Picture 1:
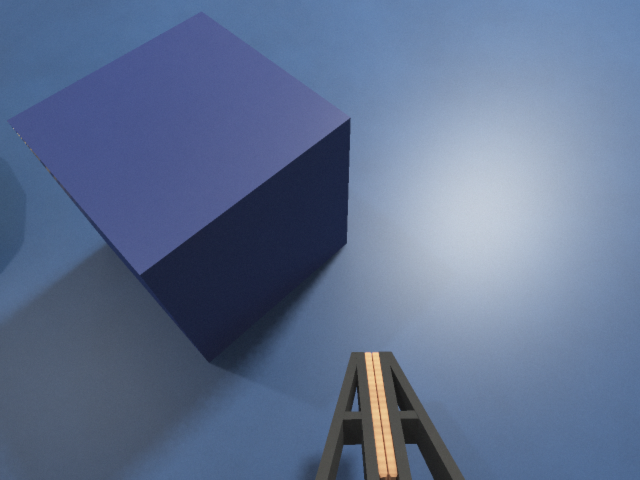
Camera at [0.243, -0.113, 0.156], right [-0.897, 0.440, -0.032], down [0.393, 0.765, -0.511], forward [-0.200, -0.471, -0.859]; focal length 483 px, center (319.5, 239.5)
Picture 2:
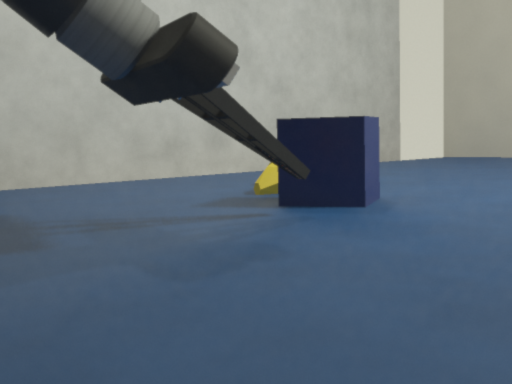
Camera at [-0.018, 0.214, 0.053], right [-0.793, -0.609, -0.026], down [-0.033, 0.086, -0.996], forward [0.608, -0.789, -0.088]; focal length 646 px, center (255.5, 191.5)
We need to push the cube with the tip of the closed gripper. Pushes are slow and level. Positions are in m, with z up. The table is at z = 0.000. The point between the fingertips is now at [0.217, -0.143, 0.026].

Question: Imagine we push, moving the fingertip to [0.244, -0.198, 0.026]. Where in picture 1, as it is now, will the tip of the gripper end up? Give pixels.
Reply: [210, 243]

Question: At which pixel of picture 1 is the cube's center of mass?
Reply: [205, 192]

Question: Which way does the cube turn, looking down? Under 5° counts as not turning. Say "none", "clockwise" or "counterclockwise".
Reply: clockwise
